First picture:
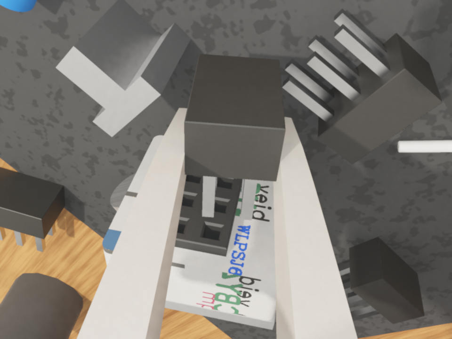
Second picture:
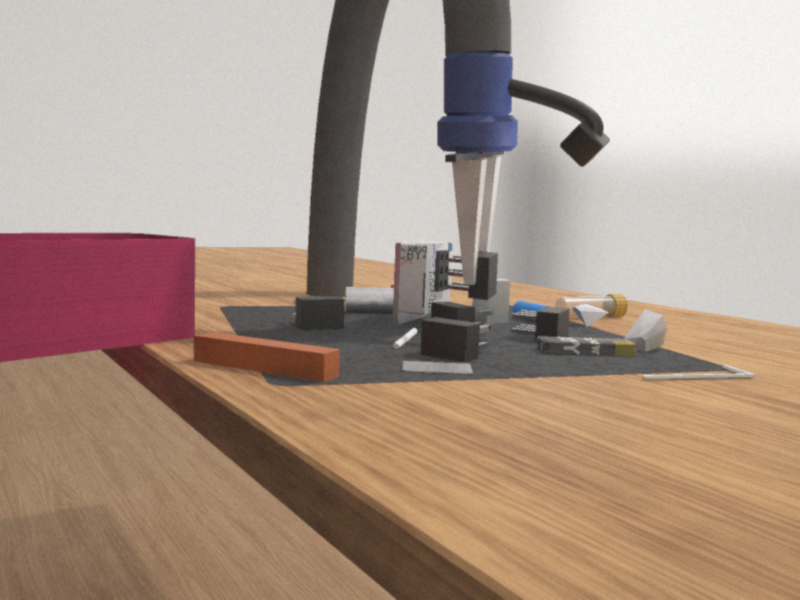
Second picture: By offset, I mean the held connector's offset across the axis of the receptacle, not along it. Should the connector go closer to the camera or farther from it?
Farther
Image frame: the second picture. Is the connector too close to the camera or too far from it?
Too close
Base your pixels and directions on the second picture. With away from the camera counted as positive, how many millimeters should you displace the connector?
8.9 mm
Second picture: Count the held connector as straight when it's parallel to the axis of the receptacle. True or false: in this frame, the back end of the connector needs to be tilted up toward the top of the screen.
True
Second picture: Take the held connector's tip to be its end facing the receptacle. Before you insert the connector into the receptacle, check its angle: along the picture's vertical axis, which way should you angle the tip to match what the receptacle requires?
Down
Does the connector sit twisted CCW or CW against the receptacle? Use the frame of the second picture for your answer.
It sits twisted 7.3° CCW.
